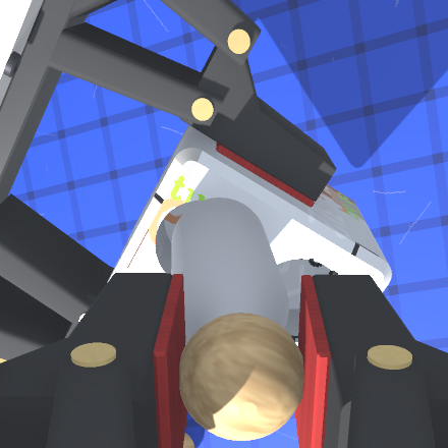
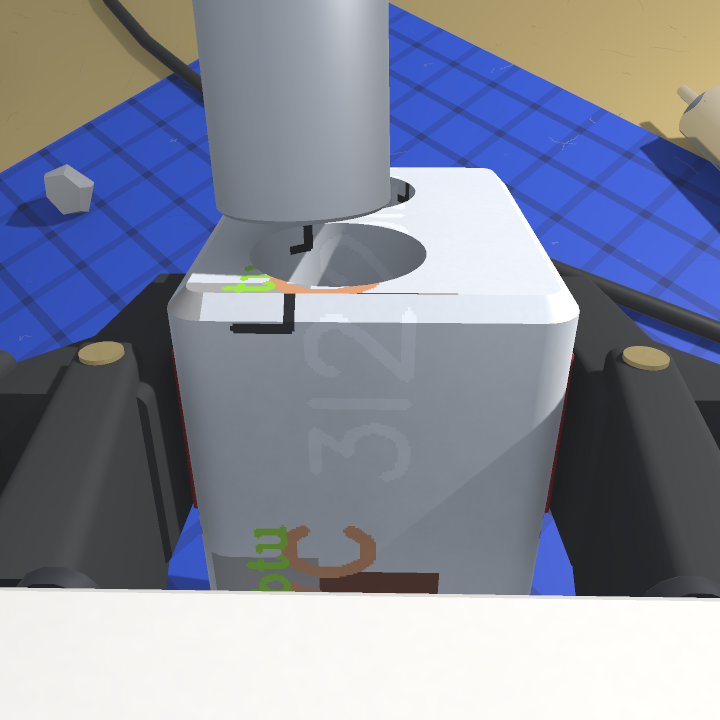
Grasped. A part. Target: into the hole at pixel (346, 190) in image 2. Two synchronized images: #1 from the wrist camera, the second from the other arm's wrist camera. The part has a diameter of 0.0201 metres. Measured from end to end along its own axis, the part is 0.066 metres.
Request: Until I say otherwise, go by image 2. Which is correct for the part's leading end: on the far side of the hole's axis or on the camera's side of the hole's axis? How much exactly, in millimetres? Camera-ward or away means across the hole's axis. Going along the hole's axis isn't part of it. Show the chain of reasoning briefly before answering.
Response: Image 2: leading end at (304, 205), hole at (346, 190)
Image 1: leading end at (218, 243), hole at (298, 301)
Let g be the gap along the axis, d the offset away from image 2's camera, and s the offset to the right in image 2
s ≈ -5.5 mm
In image 2 it looks -1.6 mm out along the axis: 0.96 g + 0.27 d + 0.01 s = -1.6
In image 1 it looks -14.5 mm across the axis (right is positive): 0.78 d - 0.62 s = -14.5
Solving: g = 4.8 mm, d = -23.0 mm
=> Camera's side, 23.0 mm

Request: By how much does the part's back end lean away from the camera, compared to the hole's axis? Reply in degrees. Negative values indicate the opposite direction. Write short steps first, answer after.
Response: If it were straight, the part would be seen about 73° from end-on
It's seen about 78° from end-on
Its back end leans 78 - 73 = 5° away from the camera, so its leading end points towards the camera
=> 5

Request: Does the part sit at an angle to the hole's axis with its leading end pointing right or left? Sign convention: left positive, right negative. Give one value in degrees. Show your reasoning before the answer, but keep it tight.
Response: Leading end at (304, 205)
10 mm back along its center line: (298, 114)
If it were straight, that would be at (300, 115)
The difference has a component of 2.2 px left
At about 9.15 px/mm, that's 2.2 / 9.15 = 0.2 mm
Its back end leans asin(0.2 / 10) = 1° that way, so its leading end points right
=> -1
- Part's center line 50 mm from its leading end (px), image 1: (237, 353)
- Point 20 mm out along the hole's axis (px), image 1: (305, 339)
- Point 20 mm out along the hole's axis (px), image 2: (344, 43)
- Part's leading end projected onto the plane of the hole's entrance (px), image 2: (305, 244)
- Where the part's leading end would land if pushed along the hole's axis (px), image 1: (219, 236)
